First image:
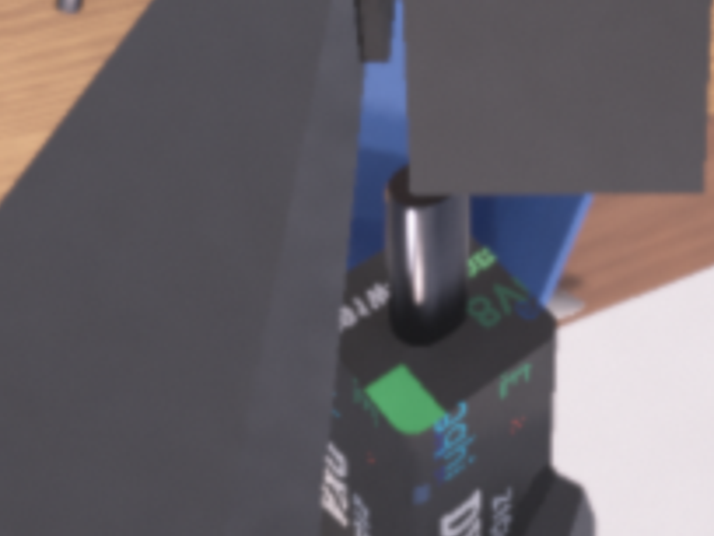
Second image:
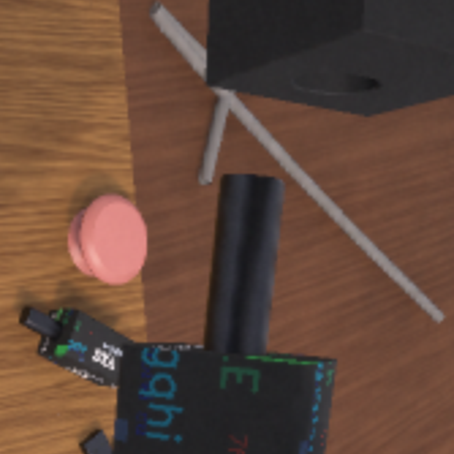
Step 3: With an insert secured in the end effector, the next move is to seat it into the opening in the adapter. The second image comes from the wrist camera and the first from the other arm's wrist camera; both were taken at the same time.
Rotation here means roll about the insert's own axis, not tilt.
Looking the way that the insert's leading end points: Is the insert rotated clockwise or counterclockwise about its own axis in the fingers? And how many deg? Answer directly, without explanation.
16 degrees counterclockwise
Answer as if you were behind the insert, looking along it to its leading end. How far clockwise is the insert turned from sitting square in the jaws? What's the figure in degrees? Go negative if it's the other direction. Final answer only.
-16
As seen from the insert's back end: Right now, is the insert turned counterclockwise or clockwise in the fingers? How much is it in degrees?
16 degrees counterclockwise
